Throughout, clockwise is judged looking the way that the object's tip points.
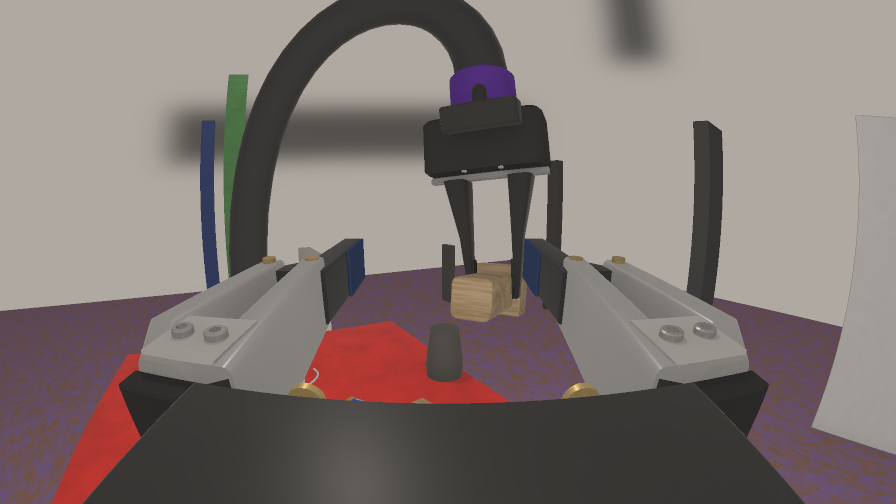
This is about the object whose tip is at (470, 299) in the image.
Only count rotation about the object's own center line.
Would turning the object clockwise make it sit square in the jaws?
yes
